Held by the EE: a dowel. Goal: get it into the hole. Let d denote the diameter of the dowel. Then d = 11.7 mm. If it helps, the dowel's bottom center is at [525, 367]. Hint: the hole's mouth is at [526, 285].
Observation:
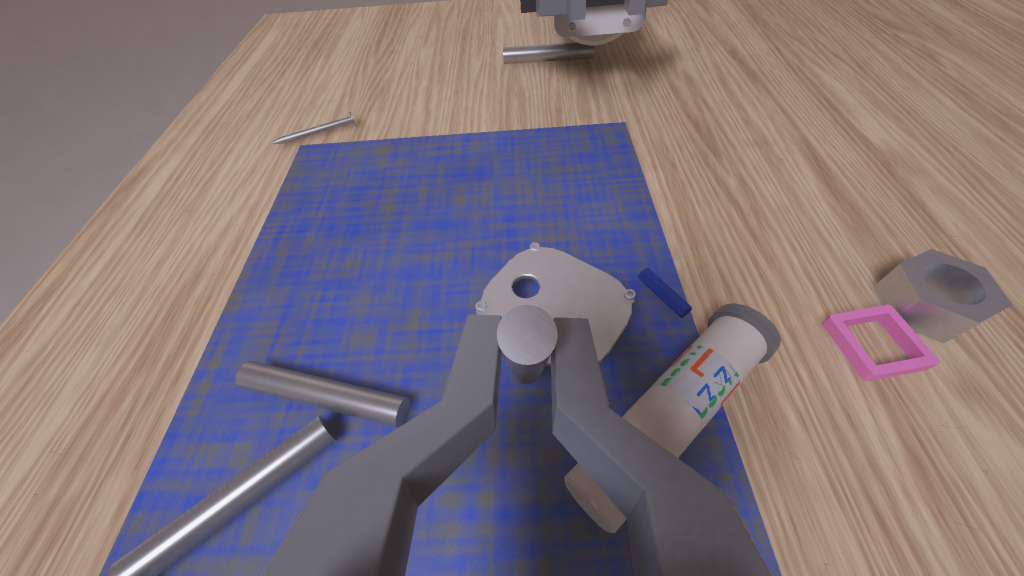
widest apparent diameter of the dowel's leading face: 32 px
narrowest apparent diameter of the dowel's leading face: 32 px
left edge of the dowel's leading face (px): [510, 368]
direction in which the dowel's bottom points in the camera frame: [0.03, 0.28, 0.96]
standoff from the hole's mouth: 4 mm
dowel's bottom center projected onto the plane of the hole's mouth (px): [526, 371]
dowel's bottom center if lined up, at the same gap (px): [525, 280]

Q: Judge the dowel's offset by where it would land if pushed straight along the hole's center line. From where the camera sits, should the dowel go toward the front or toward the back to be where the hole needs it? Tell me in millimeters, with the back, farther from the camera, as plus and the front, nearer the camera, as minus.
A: +40 mm

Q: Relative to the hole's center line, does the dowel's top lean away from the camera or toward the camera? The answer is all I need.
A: toward

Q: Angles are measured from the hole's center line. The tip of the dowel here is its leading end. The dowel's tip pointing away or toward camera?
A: away
